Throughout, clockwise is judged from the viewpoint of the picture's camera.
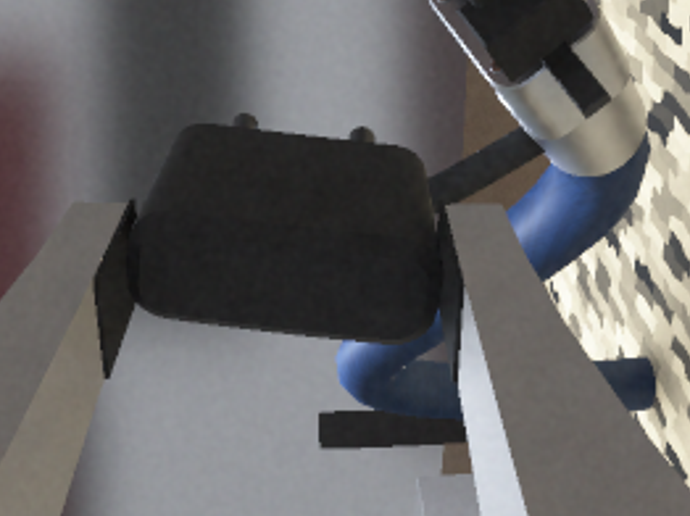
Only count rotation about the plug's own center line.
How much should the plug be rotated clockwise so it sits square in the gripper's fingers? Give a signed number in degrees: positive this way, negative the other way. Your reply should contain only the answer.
-7
